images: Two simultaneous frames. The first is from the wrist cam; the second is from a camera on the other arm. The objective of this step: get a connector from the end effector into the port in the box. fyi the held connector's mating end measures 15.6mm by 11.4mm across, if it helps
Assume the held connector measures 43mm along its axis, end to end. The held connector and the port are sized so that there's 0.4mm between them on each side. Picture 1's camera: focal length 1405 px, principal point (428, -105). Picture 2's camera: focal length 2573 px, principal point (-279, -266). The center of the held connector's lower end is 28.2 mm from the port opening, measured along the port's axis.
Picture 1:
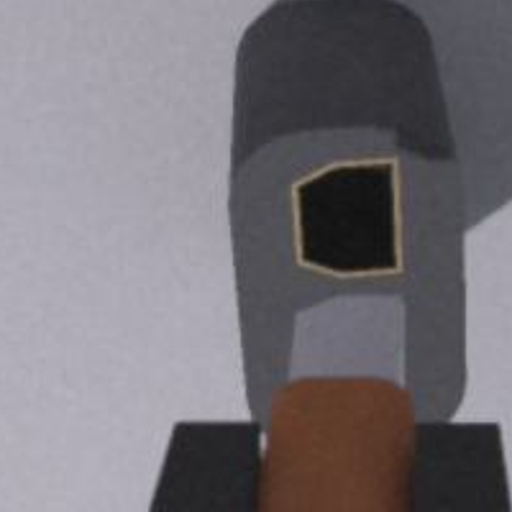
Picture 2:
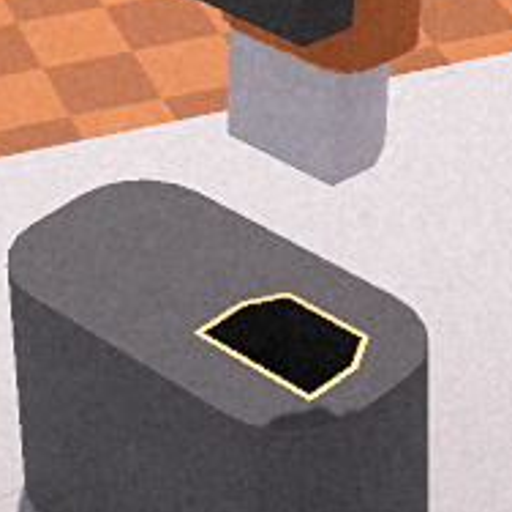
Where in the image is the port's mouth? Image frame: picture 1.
(347, 220)
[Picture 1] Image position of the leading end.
(350, 351)
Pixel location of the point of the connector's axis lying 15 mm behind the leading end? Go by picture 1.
(343, 459)
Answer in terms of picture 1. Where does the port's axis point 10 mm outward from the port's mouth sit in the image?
(351, 269)
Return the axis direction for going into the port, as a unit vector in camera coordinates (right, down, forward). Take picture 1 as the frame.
[-0.10, -0.39, 0.91]
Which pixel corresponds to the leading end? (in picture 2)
(313, 145)
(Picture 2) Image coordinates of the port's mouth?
(289, 340)
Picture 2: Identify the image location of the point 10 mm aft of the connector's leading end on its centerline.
(316, 65)
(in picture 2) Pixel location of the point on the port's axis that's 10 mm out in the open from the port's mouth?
(288, 269)
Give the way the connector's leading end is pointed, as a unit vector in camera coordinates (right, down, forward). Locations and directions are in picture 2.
[0.04, 0.94, 0.33]
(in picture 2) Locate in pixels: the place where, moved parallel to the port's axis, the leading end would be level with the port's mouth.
(317, 349)
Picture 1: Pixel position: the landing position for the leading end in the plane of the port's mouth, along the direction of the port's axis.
(339, 198)
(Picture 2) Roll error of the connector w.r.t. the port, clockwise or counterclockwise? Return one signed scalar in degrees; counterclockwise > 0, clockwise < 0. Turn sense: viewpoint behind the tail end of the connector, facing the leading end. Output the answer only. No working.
-2
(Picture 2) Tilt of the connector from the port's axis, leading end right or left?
left
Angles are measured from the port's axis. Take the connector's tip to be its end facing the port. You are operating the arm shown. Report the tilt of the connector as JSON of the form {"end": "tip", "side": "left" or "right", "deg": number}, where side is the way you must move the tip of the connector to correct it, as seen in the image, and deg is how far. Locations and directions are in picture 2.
{"end": "tip", "side": "right", "deg": 3}
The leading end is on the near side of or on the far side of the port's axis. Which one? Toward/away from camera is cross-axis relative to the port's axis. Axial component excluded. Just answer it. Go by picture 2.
near side
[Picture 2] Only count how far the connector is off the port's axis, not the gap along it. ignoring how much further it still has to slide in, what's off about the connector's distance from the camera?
it's too close
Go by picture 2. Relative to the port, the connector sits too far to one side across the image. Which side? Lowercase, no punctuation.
right
